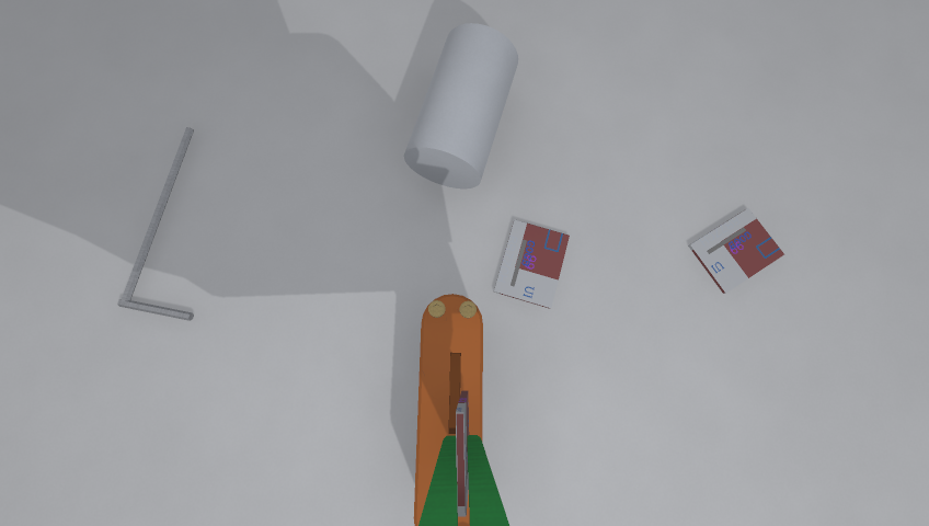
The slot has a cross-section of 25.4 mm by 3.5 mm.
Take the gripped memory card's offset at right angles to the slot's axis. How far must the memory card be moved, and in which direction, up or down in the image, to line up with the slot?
11.1 mm up
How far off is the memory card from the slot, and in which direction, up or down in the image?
11.1 mm down
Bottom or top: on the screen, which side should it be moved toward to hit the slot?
top
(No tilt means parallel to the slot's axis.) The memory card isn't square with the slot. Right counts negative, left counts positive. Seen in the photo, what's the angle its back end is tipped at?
3.8°
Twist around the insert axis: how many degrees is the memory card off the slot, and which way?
2.1°, counterclockwise
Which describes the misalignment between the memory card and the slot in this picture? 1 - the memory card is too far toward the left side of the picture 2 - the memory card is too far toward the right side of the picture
2
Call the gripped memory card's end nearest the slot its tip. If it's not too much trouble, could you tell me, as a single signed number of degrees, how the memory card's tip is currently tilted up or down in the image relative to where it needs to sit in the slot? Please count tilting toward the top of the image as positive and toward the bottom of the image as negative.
+5.7°
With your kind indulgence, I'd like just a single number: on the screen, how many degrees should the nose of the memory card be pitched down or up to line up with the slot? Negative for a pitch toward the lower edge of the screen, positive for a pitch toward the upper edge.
-5.7°
